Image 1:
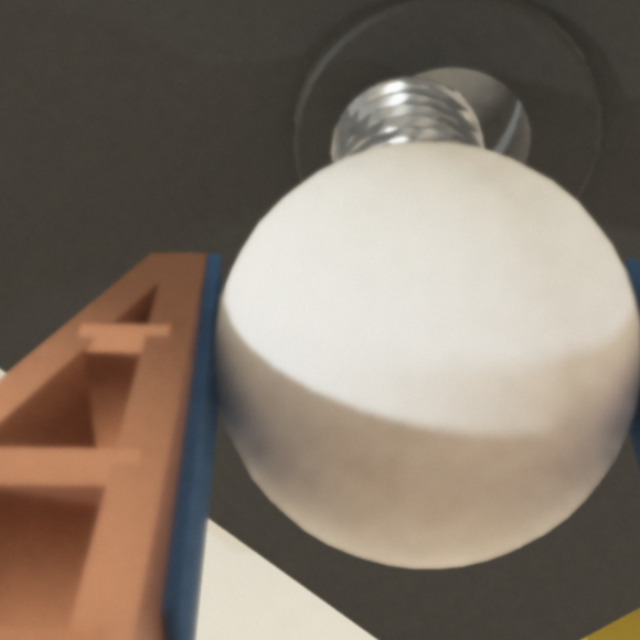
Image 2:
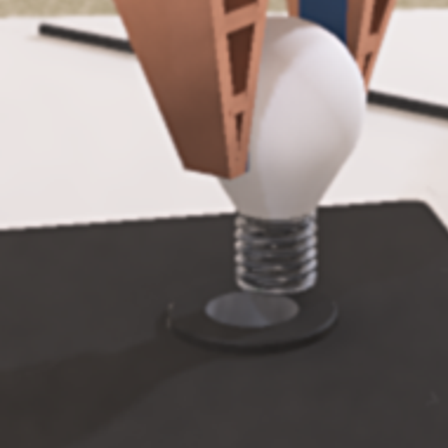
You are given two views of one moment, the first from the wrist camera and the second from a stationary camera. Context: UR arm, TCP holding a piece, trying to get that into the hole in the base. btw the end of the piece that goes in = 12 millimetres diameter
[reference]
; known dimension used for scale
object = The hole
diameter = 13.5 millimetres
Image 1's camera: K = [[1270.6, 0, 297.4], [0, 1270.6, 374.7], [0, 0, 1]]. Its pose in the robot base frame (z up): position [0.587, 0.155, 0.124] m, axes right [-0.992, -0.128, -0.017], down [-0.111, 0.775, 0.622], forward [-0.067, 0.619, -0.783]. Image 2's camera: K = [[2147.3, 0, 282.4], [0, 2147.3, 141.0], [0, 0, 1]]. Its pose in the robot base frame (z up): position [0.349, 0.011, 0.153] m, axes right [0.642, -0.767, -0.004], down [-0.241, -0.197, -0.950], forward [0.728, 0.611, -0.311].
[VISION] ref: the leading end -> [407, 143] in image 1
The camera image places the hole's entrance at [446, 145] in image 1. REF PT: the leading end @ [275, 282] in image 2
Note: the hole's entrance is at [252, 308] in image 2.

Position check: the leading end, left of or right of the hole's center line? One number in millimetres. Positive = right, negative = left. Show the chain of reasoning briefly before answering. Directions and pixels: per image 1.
Leading end at [407, 143], hole at [446, 145]
Gap along the axis ≈ 3.3 mm
Pushed straight in, it lands at [405, 123]
Its miss has a component of 38.5 px left
Scale that way ≈ 12.46 px/mm
Offset = 38.5 / 12.46 = 3.1 mm
Final answer: -3.1
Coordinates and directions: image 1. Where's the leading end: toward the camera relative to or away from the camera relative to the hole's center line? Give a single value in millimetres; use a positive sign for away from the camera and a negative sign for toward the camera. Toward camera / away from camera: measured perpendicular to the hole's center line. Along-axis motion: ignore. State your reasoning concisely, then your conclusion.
Image 1: leading end at [407, 143], hole at [446, 145]
Image 2: leading end at [275, 282], hole at [252, 308]
Let g be the gap along the axis, d the offset away from image 1's camera, and s the offset to the right in image 1
s ≈ -3.1 mm
In image 1 it looks -0.7 mm out along the axis: 0.48 g + 0.88 d + 0.03 s = -0.7
In image 2 it looks 3.8 mm out along the axis: 0.92 g + 0.15 d - 0.35 s = 3.8
Solving: g = 3.4 mm, d = -2.5 mm
Final answer: -2.5
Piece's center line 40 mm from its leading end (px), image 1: [436, 501]
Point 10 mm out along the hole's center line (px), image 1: [456, 209]
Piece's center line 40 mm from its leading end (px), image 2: [275, 19]
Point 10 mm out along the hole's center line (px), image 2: [251, 245]
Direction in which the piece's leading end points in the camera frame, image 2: [0.00, 0.95, 0.30]
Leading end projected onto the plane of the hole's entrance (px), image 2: [276, 303]
